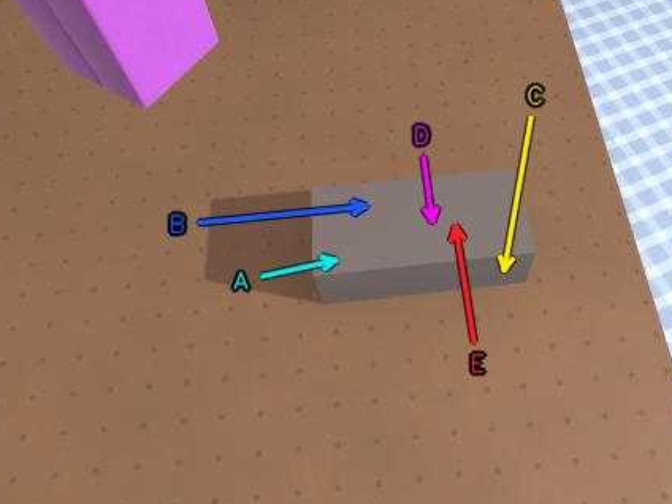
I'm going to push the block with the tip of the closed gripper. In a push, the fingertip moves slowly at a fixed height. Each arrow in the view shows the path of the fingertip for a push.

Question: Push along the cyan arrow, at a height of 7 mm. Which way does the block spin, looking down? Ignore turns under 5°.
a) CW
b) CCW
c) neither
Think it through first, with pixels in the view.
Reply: The push goes from (262, 276) to (335, 260).
In the view, it goes mostly right.
The center of mass is at (420, 236). Projected to the push's height, it's at (420, 241).
The push's line passes through the center of mass.
Pushing right, through the center of mass, slides it with almost no turn.
Answer: c
